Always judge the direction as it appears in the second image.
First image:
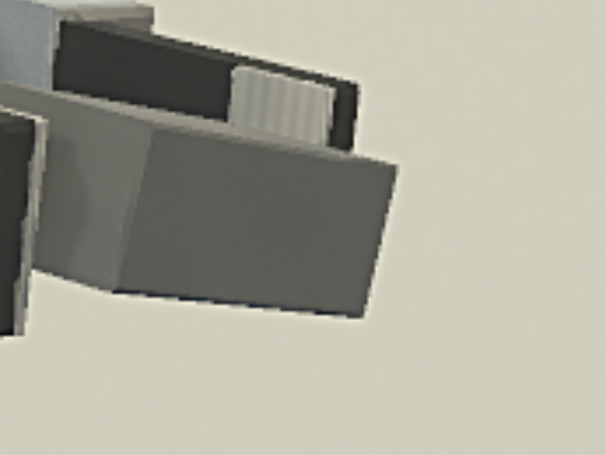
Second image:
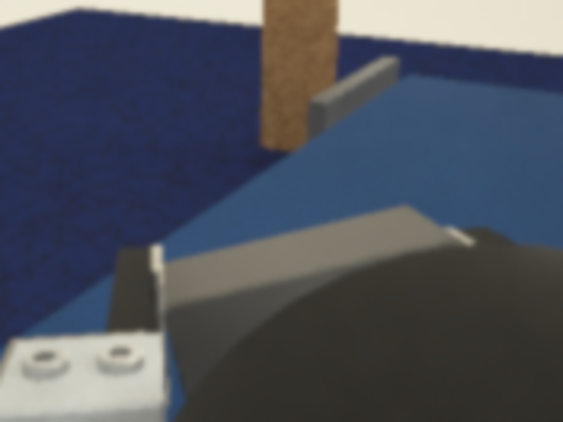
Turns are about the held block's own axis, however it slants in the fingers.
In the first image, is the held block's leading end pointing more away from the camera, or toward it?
toward
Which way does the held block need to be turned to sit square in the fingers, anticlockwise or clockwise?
clockwise
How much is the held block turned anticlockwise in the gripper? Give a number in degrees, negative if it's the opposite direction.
10
